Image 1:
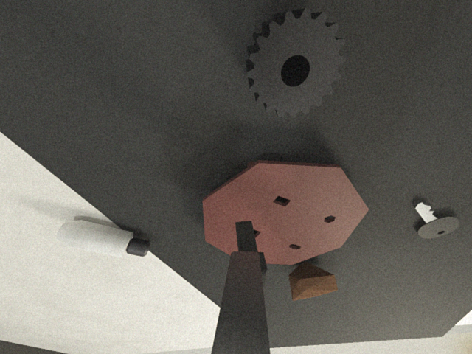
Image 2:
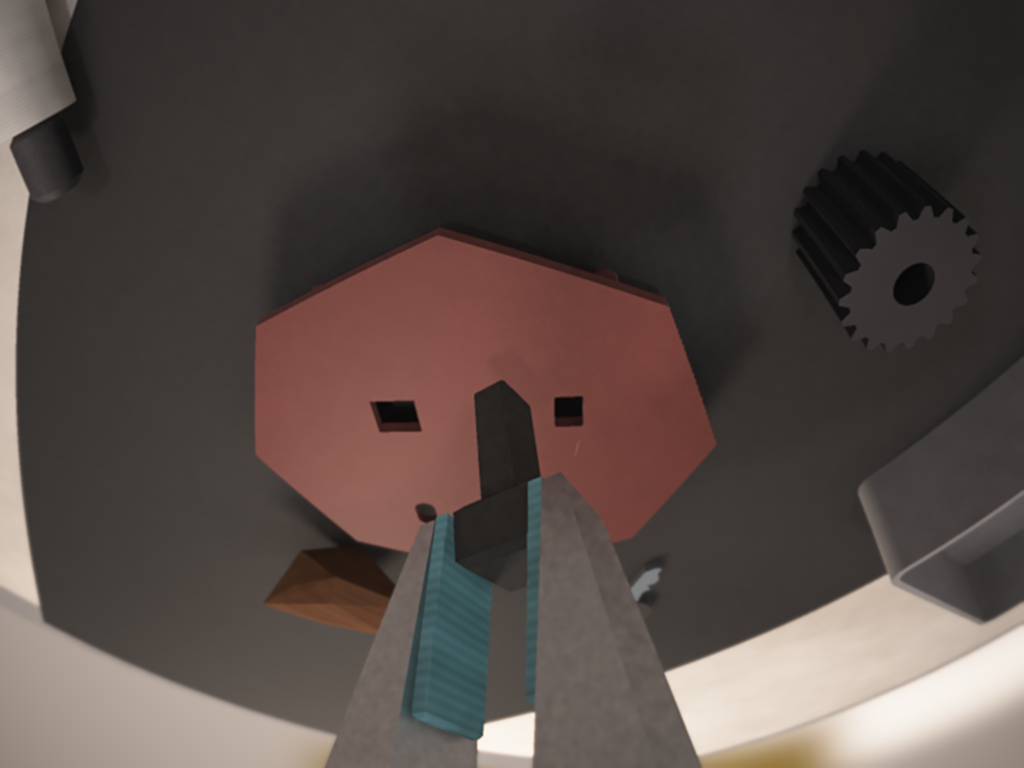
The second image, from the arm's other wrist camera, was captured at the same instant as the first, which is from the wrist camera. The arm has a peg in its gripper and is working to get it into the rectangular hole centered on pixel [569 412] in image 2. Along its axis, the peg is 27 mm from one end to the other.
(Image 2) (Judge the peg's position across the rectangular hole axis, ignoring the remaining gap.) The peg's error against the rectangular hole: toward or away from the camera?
Toward
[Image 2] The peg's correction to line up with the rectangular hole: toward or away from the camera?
Away
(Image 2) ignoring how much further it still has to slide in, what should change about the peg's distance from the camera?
make it farther
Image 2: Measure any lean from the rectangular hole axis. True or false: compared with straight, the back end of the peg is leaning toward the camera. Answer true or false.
false
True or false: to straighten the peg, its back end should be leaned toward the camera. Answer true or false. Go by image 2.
true
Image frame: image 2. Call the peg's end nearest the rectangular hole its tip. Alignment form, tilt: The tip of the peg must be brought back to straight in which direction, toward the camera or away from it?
The tip must be brought back 3° away from the camera.
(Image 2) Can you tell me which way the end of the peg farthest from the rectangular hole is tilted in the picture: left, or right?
Right
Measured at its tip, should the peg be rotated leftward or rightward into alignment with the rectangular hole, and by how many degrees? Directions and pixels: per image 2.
Rightward, 6°
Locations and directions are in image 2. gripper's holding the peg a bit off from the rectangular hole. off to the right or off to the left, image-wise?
to the left
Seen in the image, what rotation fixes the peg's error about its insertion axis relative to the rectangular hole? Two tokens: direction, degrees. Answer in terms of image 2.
clockwise 29
